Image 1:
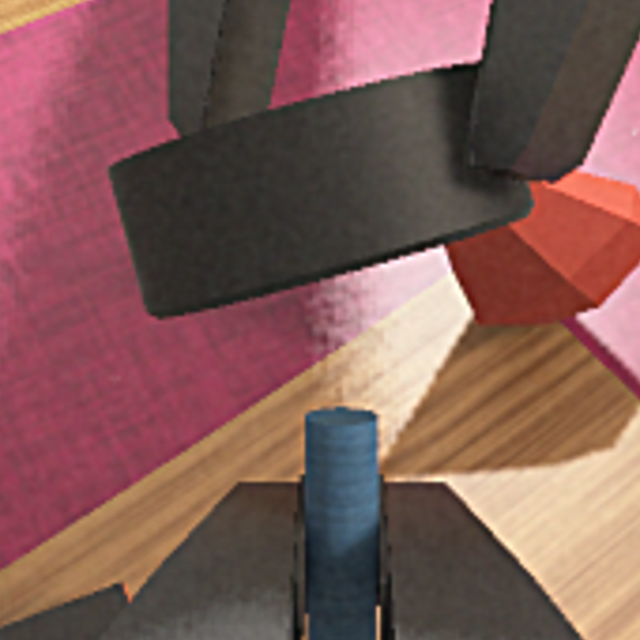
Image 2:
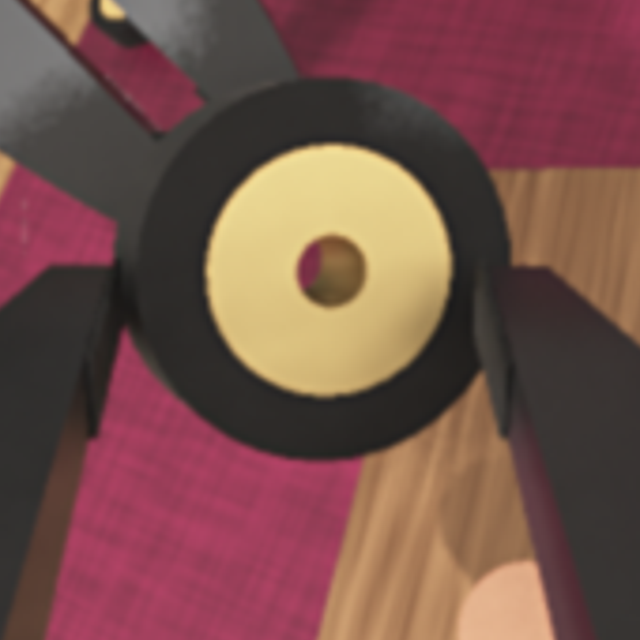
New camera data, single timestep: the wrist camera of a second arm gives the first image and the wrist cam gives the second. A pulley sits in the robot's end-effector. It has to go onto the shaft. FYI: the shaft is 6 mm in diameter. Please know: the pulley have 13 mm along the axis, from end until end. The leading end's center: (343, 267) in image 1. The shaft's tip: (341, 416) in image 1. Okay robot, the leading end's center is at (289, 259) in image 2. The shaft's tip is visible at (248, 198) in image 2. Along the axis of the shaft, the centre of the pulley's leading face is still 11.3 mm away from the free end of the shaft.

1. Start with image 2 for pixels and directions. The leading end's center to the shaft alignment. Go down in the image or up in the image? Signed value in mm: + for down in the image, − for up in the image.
-4.1
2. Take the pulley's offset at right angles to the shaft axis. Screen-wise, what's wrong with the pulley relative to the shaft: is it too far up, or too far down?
It's too far down on the screen.
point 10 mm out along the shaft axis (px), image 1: (341, 295)
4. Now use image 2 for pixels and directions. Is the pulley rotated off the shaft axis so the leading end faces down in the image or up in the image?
down
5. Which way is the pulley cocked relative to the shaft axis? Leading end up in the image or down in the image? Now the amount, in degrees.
down, 7°
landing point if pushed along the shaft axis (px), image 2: (288, 237)
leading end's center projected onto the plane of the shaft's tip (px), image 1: (343, 399)
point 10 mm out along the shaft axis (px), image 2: (246, 214)
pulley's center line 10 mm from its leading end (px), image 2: (321, 268)
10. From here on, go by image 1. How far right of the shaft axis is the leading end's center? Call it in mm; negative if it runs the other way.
0.1
